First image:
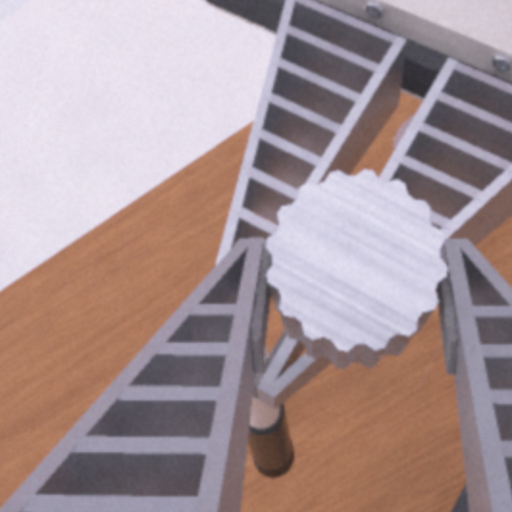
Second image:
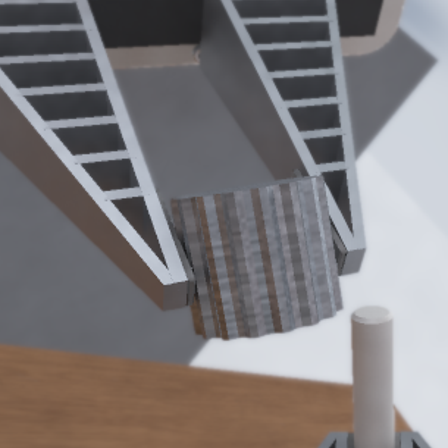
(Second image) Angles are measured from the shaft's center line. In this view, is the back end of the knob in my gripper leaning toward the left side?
Yes
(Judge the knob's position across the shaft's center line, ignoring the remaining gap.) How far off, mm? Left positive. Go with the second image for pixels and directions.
19.1 mm
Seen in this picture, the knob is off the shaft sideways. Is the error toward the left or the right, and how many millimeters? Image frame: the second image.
Toward the left, 19.1 mm
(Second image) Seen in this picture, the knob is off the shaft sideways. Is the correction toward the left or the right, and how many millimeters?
Toward the right, 19.1 mm
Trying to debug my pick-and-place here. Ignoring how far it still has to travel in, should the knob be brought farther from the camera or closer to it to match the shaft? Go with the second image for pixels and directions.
Farther
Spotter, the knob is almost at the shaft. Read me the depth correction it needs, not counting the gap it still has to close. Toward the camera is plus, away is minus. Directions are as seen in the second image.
-8.8 mm
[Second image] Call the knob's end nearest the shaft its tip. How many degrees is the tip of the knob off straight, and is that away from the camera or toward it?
10°, toward the camera
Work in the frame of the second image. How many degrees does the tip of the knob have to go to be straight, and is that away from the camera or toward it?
10°, away from the camera
